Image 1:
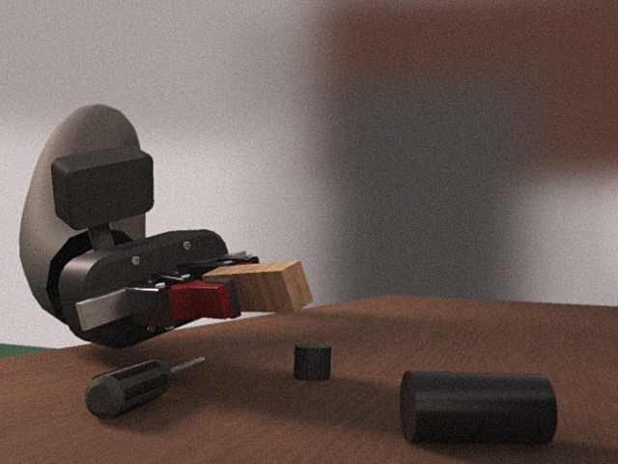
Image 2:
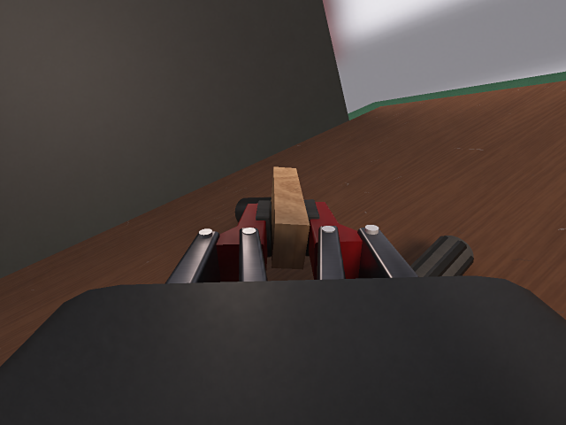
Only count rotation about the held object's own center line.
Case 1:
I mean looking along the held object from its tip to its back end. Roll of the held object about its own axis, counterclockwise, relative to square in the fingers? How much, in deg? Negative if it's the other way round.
+6
